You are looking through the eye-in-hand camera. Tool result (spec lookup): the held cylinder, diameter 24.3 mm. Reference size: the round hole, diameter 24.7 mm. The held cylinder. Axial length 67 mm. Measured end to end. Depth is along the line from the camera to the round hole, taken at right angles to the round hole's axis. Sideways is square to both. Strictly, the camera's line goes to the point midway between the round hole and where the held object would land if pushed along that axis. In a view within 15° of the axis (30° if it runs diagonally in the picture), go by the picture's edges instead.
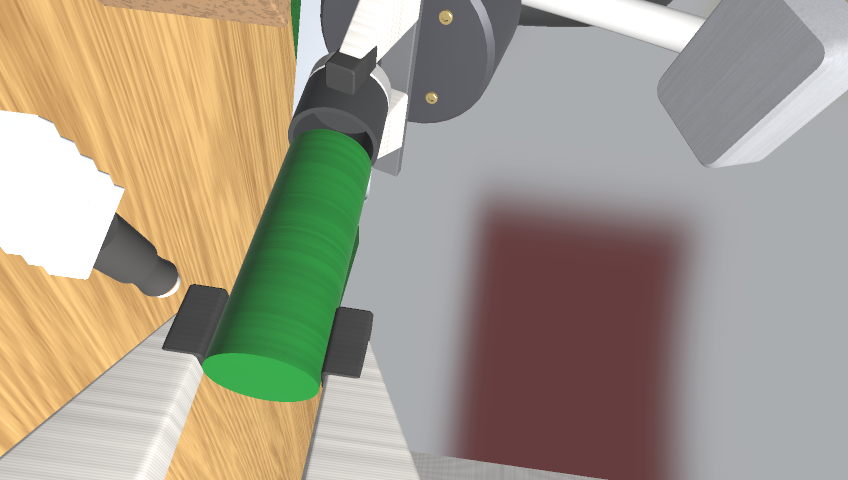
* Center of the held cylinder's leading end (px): [330, 162]
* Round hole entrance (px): [333, 144]
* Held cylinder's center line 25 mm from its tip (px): [309, 228]
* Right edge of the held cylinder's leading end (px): [369, 175]
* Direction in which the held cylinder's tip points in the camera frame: [0.10, -0.78, 0.62]
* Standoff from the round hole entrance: 10 mm
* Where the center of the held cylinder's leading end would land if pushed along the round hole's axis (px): [336, 140]
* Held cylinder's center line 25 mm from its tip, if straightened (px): [309, 228]
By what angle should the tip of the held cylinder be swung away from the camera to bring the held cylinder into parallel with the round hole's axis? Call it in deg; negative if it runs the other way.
0
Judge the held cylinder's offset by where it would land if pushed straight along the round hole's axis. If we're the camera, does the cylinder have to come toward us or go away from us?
away from us
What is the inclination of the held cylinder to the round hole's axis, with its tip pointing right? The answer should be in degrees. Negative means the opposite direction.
0
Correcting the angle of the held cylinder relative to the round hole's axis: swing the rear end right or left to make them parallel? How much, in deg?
0°
